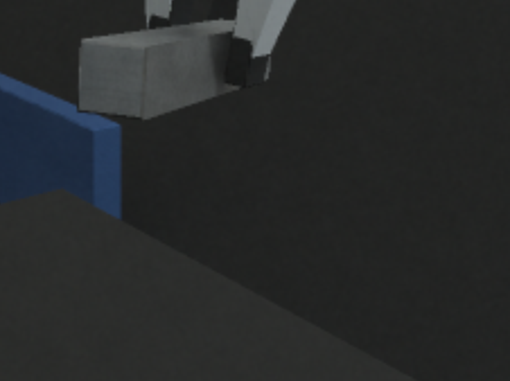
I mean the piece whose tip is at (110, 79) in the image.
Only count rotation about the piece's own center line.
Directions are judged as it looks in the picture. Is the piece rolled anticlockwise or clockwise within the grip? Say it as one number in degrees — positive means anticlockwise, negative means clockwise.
8.5
